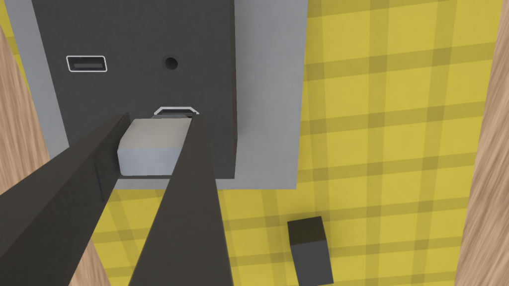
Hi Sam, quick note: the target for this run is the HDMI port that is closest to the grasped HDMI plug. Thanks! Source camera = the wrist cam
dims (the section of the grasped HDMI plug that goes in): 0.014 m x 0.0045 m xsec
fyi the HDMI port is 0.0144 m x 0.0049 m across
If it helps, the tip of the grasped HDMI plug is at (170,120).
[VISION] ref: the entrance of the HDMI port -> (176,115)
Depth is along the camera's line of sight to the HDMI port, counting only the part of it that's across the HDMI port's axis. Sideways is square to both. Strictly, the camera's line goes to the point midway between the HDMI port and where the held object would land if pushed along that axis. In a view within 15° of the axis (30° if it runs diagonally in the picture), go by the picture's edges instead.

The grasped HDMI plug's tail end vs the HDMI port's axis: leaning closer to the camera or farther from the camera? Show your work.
Tip at (170,120)
30 mm back along its center line: (151,161)
If it were straight, that would be at (149,168)
The difference has a component of 6.7 px closer to the camera
At about 3.06 px/mm, that's 6.7 / 3.06 = 2.2 mm
Its tail end leans asin(2.2 / 30) = 4° that way, so its tip points farther from the camera
So: Closer
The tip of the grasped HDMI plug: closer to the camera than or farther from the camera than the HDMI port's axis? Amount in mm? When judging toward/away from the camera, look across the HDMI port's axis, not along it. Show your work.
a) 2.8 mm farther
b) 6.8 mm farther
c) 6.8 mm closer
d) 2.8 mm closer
Tip at (170,120), HDMI port at (176,115)
Gap along the axis ≈ 11.0 mm
Pushed straight in, it lands at (175,107)
Its miss has a component of 6.8 px closer to the camera
Scale that way ≈ 2.45 px/mm
Offset = 6.8 / 2.45 = 2.8 mm
So: d
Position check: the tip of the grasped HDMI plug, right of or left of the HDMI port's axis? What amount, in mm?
Left, 1.4 mm
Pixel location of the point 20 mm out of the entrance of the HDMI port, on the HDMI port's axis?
(166,141)
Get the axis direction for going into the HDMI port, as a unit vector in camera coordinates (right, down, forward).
[0.00, -0.48, 0.88]
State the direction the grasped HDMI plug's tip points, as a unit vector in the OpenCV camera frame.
[-0.03, -0.42, 0.91]
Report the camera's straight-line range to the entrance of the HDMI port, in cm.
14.8 cm
